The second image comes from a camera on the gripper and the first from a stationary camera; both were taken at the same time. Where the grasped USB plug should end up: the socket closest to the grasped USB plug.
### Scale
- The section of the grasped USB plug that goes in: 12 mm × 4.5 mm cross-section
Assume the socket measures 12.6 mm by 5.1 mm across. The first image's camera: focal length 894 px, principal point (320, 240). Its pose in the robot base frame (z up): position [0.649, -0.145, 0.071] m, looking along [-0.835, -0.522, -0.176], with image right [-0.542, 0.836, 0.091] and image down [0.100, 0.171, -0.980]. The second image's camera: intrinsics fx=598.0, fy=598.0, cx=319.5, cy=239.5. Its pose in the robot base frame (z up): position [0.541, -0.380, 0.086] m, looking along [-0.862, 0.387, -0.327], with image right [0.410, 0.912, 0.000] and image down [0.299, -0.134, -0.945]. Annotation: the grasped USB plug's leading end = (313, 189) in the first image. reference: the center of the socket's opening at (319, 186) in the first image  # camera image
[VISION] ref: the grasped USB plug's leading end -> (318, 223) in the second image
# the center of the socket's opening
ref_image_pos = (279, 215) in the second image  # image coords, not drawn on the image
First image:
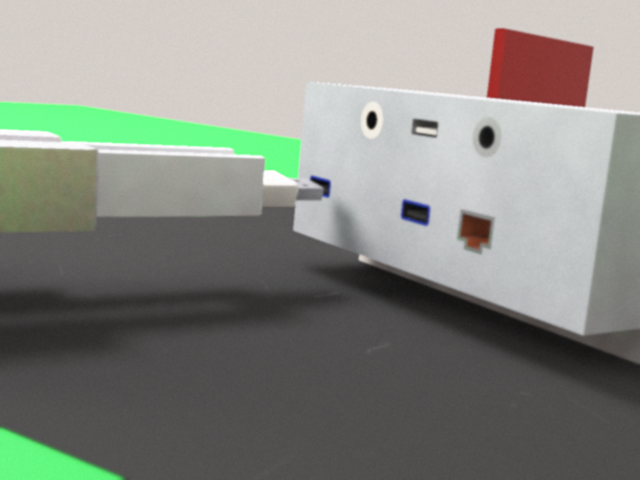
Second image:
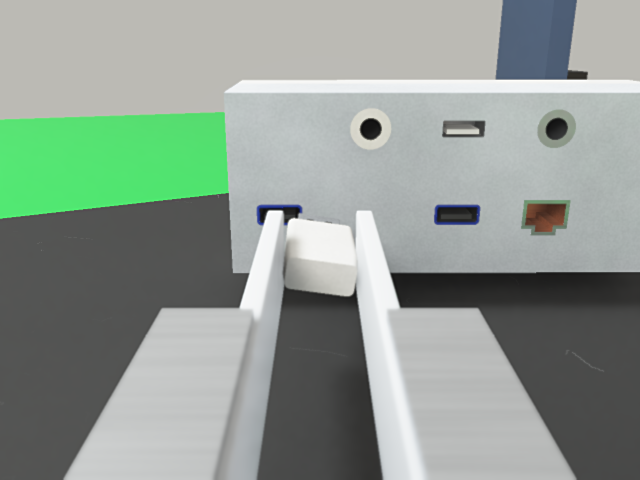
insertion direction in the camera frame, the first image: [0.83, -0.02, 0.55]

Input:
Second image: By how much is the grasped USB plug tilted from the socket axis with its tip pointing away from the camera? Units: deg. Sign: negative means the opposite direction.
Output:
0
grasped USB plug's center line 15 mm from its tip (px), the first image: (277, 189)
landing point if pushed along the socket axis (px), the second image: (317, 213)
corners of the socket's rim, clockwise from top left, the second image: (259, 207), (299, 207), (299, 222), (259, 222)

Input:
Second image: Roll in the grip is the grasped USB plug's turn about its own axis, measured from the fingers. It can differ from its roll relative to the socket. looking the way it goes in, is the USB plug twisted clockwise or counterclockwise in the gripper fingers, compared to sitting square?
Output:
clockwise
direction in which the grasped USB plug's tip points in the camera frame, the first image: [0.83, -0.03, 0.56]
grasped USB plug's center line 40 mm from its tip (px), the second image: (320, 275)

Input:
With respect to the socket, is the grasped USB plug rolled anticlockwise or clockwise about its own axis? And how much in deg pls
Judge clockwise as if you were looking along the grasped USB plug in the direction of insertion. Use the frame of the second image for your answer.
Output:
clockwise, 9°

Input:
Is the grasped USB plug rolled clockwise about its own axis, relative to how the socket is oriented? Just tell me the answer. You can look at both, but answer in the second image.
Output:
yes
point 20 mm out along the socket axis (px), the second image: (275, 235)

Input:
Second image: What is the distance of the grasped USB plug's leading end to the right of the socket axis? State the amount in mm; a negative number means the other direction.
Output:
+11.8

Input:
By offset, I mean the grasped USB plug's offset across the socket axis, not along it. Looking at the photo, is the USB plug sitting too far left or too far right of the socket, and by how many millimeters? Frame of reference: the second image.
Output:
Too far right, 11.8 mm

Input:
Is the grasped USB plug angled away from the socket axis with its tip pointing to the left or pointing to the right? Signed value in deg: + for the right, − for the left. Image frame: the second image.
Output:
-1
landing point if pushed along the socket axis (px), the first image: (338, 189)

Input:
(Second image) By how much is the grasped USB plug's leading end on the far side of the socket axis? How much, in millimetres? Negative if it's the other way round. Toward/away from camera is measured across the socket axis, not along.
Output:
-1.9

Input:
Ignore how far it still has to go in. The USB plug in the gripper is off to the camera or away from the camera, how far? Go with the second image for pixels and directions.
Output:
To the camera, 1.9 mm.
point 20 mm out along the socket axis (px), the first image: (272, 185)

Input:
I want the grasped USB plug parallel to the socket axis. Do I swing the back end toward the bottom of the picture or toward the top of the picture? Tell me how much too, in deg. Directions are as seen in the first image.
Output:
0°

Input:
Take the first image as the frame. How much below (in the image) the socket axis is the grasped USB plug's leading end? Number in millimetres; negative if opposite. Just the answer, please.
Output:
+1.1

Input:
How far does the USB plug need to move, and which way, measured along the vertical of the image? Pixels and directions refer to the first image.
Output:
1.1 mm toward the top
